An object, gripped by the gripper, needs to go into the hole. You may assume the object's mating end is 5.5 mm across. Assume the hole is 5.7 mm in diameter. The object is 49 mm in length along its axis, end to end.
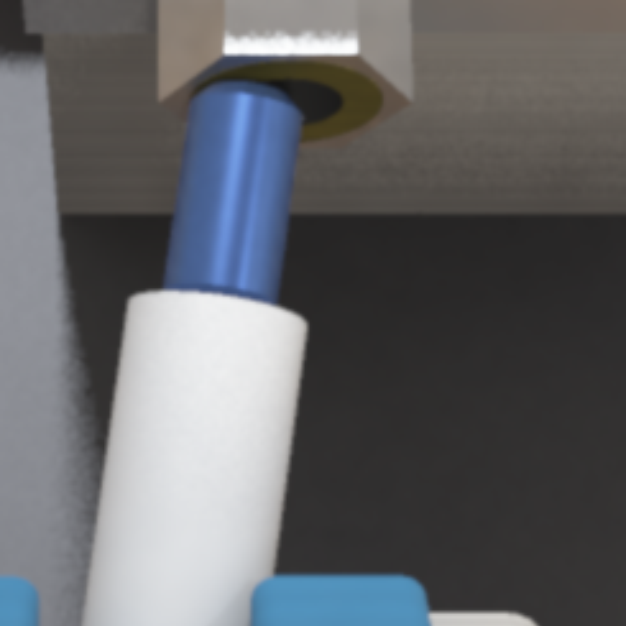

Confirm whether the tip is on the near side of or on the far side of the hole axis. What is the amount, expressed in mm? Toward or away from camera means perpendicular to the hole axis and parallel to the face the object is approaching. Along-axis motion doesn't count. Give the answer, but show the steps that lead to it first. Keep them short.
Tip at (248, 94), hole at (285, 102)
Gap along the axis ≈ 0.5 mm
Pushed straight in, it lands at (248, 83)
Its miss has a component of 19.7 px to the near side
Scale that way ≈ 8.76 px/mm
Offset = 19.7 / 8.76 = 2.2 mm
Answer: 2.2 mm to the near side
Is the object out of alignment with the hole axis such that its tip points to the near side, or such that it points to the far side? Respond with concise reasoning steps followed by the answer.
If it were straight, the object would be seen about 65° from end-on
It's seen about 74° from end-on
Its back end leans 74 - 65 = 9° to the far side, so its tip points to the near side
Answer: Near side
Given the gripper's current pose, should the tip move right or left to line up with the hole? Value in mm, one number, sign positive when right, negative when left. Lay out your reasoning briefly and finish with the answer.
Tip at (248, 94), hole at (285, 102)
Gap along the axis ≈ 0.5 mm
Pushed straight in, it lands at (248, 83)
Its miss has a component of 37.2 px left
Scale that way ≈ 20.44 px/mm
Offset = 37.2 / 20.44 = 1.8 mm
Answer: +1.8
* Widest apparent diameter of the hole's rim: 115 px
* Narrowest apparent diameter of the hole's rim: 49 px
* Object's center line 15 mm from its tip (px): (206, 395)
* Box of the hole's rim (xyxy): [228, 77, 343, 126]
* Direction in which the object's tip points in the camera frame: [0.14, -0.98, 0.14]
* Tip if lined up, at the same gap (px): (285, 112)
